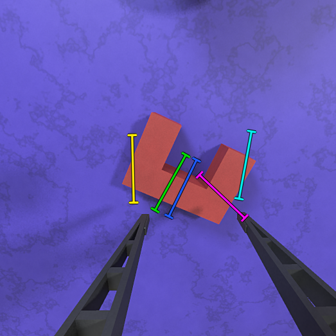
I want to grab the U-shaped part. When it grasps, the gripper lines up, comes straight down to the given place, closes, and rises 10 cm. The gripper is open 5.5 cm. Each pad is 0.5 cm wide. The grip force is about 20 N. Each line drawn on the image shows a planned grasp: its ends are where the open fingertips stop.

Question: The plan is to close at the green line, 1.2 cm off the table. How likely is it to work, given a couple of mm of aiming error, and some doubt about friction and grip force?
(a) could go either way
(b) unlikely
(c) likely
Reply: c
